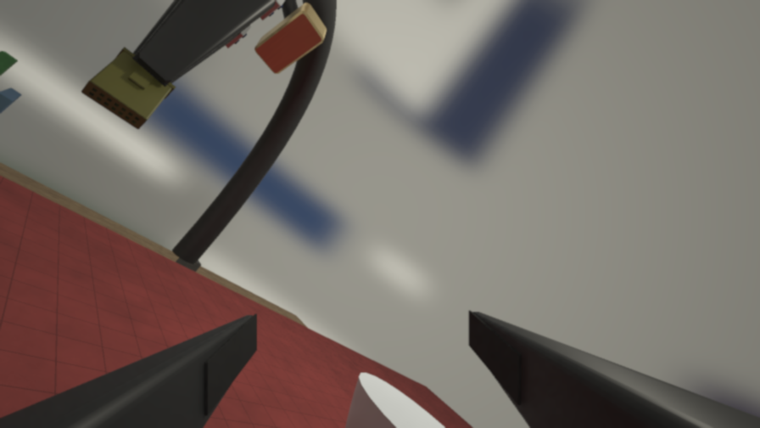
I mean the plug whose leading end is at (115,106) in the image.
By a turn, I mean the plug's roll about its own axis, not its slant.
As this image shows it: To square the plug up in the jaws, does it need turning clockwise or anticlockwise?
clockwise
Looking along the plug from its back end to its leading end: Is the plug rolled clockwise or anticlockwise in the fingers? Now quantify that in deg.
5° clockwise
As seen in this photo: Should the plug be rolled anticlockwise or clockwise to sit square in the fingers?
clockwise
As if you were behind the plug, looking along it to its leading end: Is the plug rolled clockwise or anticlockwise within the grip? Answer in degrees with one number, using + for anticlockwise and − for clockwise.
-5
